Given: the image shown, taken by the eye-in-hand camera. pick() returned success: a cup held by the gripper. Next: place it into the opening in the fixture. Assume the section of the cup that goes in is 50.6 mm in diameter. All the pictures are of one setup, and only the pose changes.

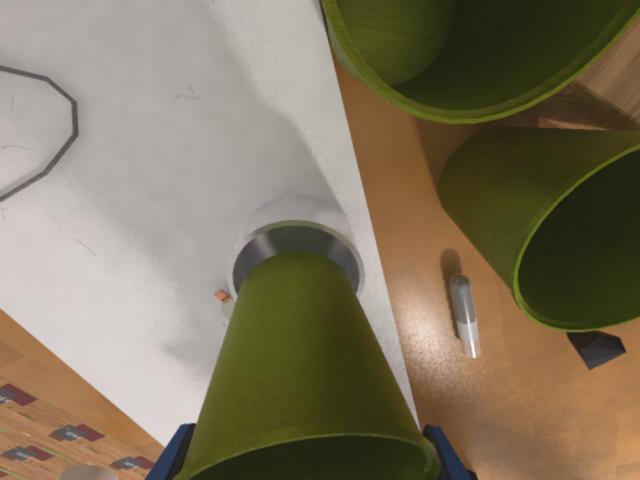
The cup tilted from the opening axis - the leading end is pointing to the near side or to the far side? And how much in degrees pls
3° to the near side
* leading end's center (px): (296, 296)

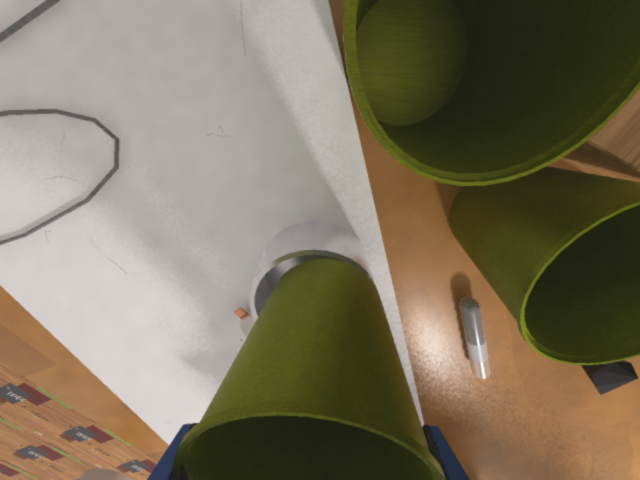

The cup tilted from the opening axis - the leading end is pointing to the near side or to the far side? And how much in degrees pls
2° to the far side
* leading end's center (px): (325, 305)

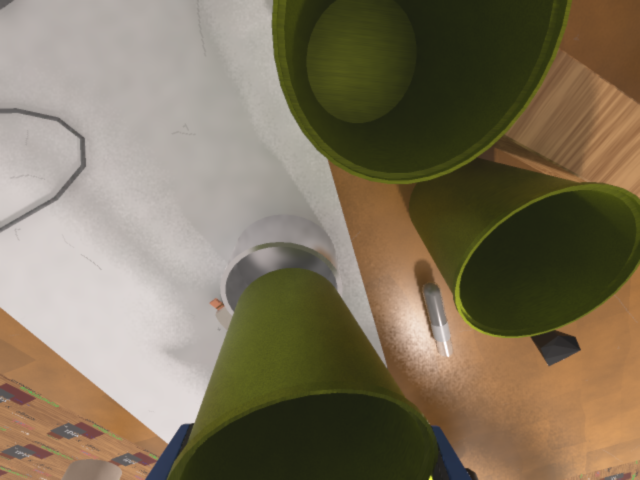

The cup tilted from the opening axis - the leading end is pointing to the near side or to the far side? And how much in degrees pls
10° to the far side
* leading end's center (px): (290, 315)
